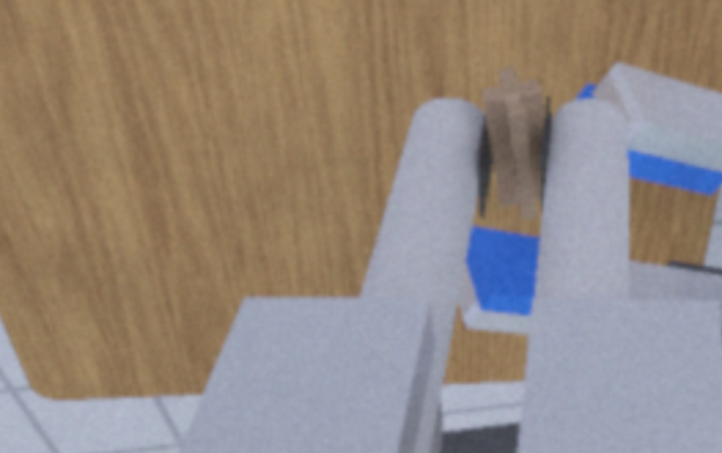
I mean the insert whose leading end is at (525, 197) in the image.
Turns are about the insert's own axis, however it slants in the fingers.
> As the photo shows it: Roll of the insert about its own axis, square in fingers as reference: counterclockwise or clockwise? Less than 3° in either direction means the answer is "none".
counterclockwise
